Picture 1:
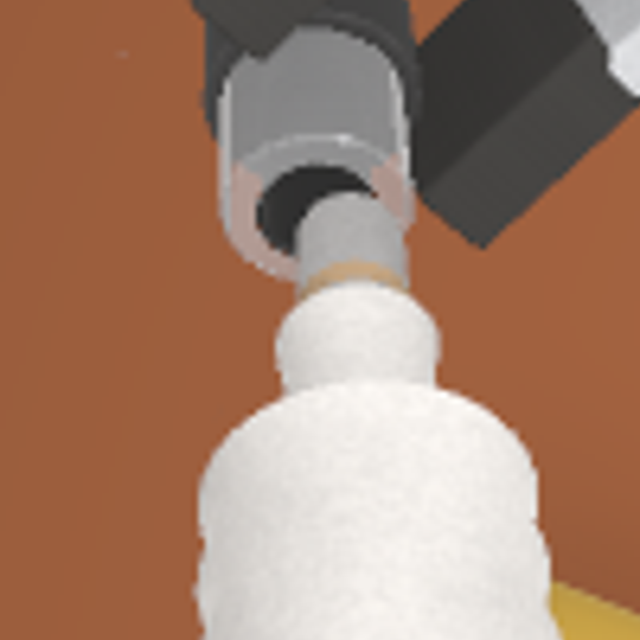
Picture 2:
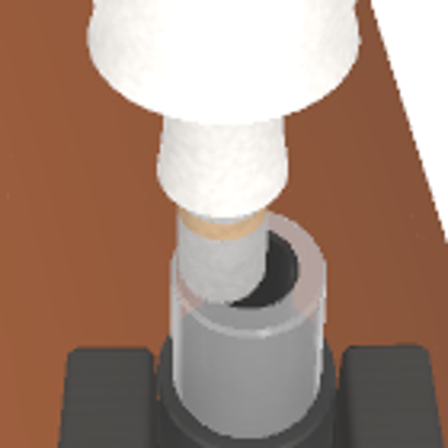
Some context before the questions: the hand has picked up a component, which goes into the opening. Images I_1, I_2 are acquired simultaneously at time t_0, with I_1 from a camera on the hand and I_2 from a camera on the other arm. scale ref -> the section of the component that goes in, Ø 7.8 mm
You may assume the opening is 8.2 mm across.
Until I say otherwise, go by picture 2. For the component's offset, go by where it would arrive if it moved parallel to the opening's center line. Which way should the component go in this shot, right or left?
It should go right.
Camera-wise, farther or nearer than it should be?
Nearer
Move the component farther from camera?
Yes
